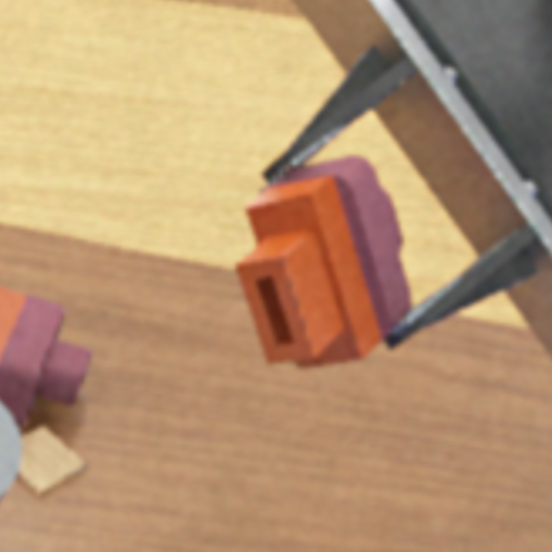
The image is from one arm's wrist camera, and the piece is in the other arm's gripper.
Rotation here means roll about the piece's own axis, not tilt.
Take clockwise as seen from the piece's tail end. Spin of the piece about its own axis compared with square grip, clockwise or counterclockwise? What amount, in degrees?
counterclockwise, 24 degrees
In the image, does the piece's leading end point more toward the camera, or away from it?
toward
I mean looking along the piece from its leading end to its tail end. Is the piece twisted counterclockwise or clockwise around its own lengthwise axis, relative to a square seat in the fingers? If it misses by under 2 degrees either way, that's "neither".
clockwise
